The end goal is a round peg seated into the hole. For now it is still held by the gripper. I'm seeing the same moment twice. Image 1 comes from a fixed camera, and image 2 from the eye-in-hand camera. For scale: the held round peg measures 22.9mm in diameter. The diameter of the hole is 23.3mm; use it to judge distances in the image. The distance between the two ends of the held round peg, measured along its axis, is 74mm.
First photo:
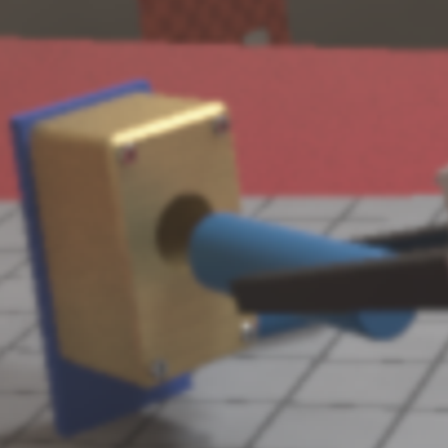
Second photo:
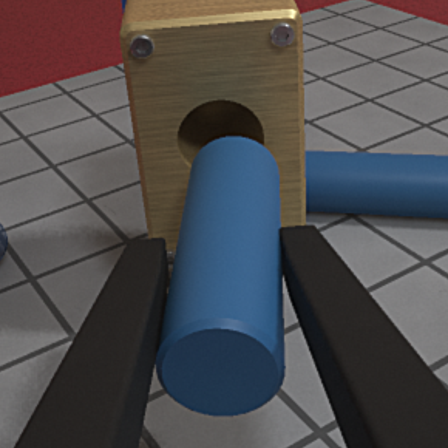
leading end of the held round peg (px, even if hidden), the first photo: [219, 251]
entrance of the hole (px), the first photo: [186, 231]
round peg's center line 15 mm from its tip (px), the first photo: [250, 260]
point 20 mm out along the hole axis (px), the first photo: [232, 242]
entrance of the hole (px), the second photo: [220, 140]
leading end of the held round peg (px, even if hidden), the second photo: [234, 174]
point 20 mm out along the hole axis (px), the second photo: [224, 176]
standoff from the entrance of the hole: 10.1 mm
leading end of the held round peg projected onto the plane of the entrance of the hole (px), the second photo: [232, 156]
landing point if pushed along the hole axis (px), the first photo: [196, 246]
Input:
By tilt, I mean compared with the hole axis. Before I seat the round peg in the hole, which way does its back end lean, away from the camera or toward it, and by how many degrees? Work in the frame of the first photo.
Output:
Toward the camera, by 5 degrees.
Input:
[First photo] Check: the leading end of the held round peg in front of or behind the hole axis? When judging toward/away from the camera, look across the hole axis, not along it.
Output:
behind
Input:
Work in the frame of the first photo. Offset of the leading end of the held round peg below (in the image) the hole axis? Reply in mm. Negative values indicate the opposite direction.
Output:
3.4
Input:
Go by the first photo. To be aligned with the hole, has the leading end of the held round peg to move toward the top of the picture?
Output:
yes
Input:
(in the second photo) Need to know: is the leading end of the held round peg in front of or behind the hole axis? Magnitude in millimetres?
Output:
5.2 mm behind
